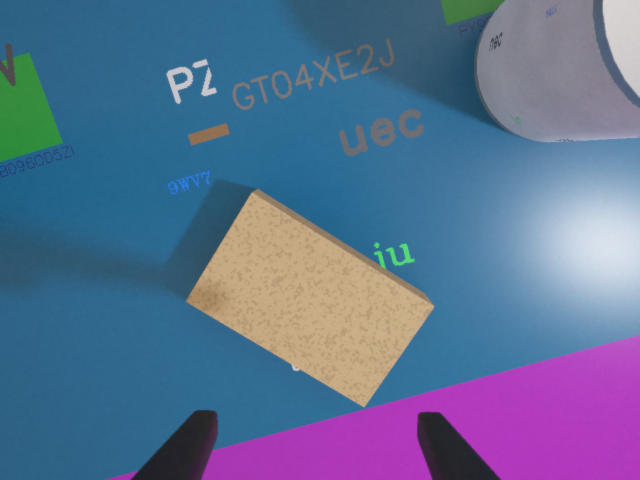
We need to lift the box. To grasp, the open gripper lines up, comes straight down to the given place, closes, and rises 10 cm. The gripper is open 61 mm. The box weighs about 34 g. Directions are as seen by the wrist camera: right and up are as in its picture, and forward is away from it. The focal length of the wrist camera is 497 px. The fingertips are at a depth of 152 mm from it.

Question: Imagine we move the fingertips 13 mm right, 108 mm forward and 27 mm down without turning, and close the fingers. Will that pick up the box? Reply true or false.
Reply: false

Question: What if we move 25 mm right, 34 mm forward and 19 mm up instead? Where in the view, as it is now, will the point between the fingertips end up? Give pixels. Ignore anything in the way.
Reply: (385, 339)

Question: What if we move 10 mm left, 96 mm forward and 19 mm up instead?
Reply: (297, 315)

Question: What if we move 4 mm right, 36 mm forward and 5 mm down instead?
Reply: (327, 402)

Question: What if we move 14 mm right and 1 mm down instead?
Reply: (362, 428)

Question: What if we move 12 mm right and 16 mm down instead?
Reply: (355, 477)

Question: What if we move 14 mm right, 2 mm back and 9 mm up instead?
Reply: (362, 397)

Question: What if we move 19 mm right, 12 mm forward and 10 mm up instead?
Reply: (375, 380)
